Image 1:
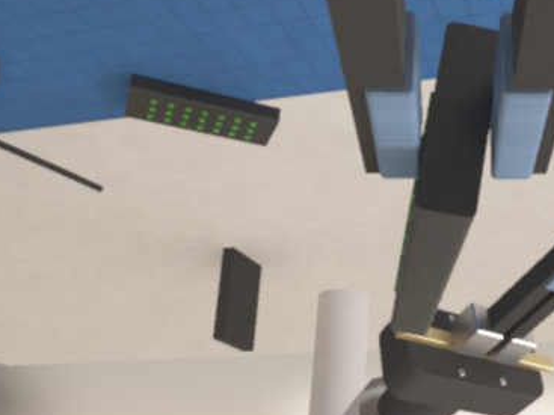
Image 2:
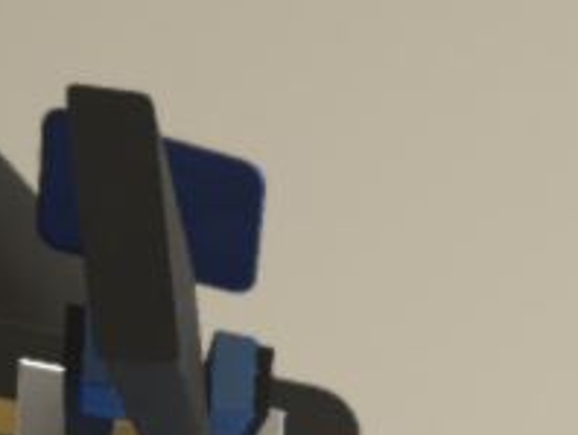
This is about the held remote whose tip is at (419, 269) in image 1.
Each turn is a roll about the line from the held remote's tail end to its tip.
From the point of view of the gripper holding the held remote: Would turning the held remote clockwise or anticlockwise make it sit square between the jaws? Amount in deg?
Anticlockwise, 8.3°
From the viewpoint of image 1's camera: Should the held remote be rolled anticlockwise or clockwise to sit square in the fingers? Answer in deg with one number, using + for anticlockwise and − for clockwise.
8.3
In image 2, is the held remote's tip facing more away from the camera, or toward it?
Toward
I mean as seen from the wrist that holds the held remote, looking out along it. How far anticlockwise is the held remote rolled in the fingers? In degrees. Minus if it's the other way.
-8.3
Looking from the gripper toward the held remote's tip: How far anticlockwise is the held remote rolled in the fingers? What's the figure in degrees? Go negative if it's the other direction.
-8.3
